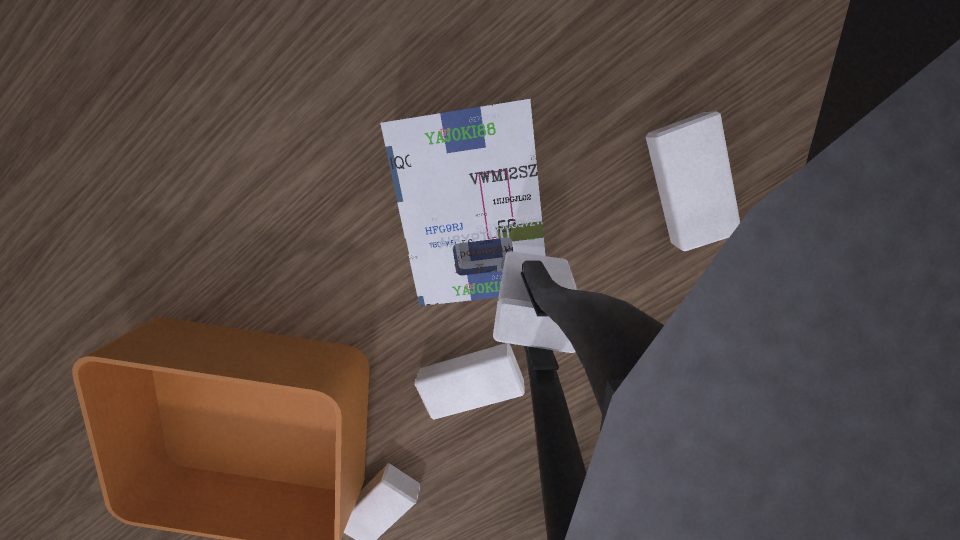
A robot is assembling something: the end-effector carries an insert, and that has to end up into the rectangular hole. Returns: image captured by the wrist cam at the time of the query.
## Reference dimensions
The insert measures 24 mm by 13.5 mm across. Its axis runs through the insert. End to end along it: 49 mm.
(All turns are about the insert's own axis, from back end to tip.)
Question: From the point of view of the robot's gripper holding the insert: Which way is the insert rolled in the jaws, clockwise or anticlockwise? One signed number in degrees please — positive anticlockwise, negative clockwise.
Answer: -6
